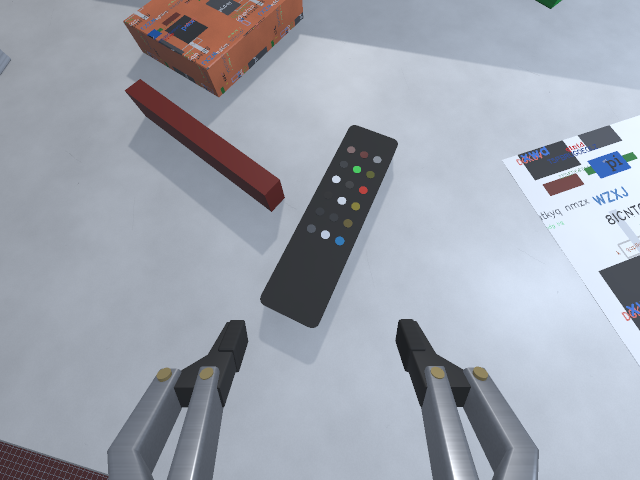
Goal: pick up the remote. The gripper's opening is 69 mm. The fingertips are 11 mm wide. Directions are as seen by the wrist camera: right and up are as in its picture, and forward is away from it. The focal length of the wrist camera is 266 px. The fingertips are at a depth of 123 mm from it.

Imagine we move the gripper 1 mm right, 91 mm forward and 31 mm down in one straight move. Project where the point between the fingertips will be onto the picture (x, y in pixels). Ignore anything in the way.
(321, 330)

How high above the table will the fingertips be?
-14 mm

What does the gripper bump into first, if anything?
The table
